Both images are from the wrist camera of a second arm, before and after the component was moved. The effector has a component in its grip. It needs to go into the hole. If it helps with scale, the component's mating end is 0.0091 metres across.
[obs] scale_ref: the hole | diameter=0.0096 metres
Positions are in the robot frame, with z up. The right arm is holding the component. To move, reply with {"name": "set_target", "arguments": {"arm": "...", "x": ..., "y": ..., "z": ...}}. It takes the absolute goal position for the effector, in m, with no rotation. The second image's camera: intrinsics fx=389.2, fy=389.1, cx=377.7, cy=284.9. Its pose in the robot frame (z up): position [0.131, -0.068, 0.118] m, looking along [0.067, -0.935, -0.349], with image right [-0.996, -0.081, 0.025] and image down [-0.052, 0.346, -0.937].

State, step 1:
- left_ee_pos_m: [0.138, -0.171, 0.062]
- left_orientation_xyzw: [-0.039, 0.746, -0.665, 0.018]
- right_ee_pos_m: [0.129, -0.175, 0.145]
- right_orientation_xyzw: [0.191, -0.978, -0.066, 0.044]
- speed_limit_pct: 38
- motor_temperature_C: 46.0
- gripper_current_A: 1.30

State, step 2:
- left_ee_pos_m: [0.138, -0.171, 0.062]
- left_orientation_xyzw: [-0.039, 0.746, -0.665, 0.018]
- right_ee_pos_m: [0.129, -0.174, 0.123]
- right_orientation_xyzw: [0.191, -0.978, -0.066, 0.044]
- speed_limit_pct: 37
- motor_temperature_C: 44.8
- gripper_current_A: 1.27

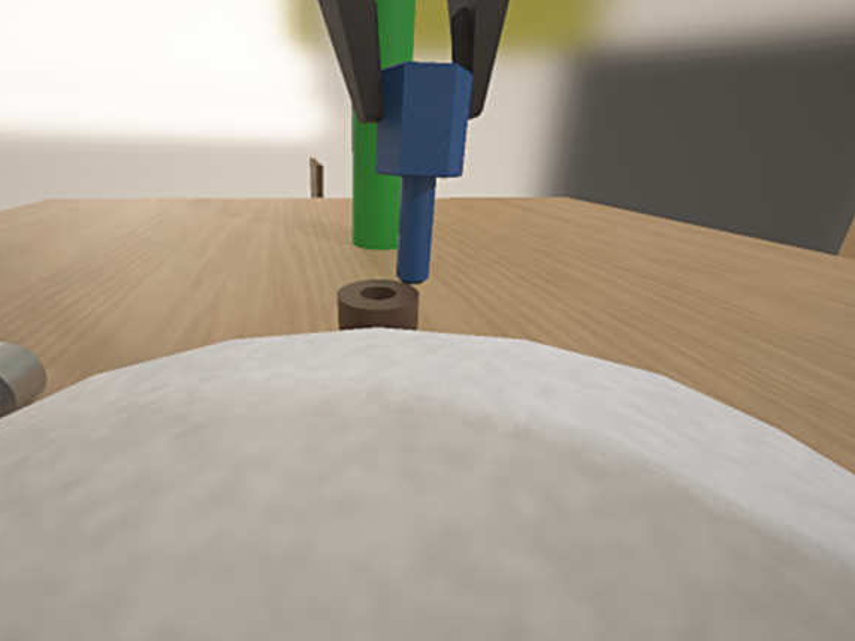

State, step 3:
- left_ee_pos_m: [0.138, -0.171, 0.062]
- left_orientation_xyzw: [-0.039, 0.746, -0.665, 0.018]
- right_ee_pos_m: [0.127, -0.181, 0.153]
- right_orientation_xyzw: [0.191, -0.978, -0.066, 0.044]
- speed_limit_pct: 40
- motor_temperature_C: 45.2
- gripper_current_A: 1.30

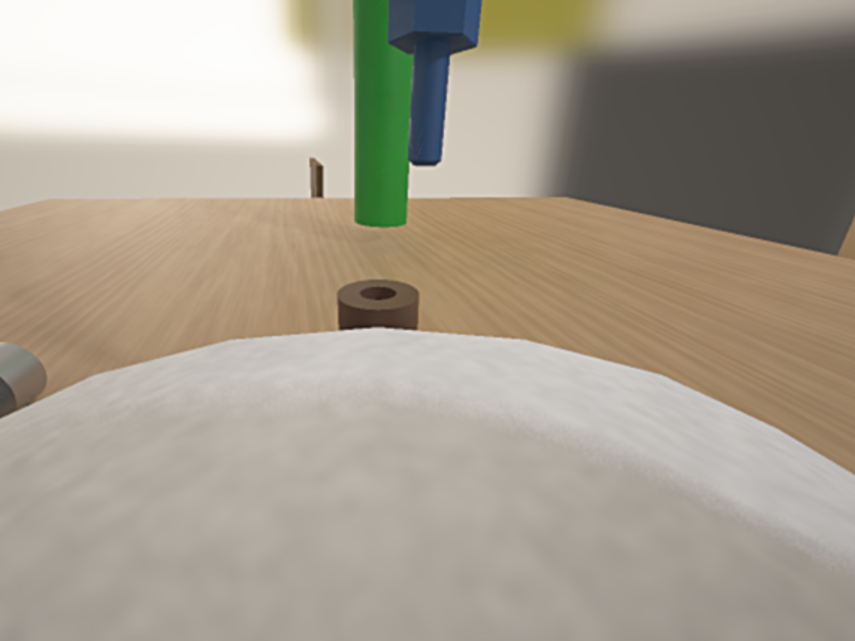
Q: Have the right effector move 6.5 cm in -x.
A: {"name": "set_target", "arguments": {"arm": "right", "x": 0.062, "y": -0.181, "z": 0.153}}
